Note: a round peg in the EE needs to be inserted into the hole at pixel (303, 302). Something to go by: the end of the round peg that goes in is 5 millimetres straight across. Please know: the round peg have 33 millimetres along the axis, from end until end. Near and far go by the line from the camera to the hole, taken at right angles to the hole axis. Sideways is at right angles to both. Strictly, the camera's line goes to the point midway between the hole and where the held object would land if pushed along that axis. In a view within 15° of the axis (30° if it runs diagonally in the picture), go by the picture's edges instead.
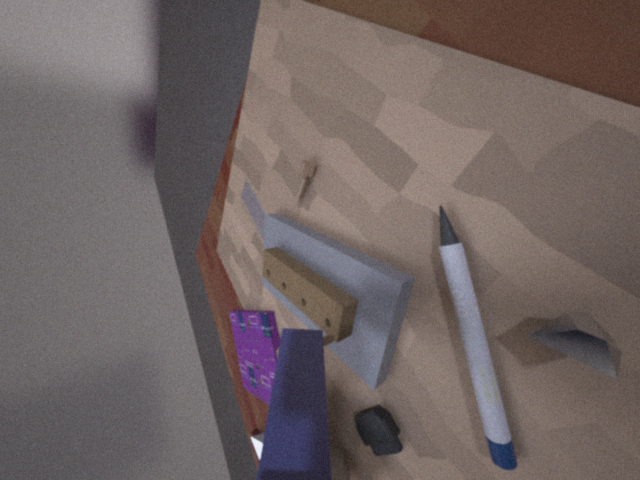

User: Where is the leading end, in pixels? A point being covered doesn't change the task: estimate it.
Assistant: (331, 338)
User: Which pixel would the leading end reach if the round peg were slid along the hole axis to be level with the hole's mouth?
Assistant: (340, 333)
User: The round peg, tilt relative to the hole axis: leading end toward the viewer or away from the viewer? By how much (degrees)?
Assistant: Can't tell exactly from this view: probably between 9 degrees toward and 31 degrees away. A closer look or another angle would help.
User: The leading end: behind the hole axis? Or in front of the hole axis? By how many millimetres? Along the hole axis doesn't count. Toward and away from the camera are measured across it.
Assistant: 26 mm in front
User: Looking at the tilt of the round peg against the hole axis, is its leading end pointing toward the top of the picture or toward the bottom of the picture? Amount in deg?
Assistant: Unclear from this view: probably between 0 degrees and 30 degrees down. I'd look again from closer, or from another side.
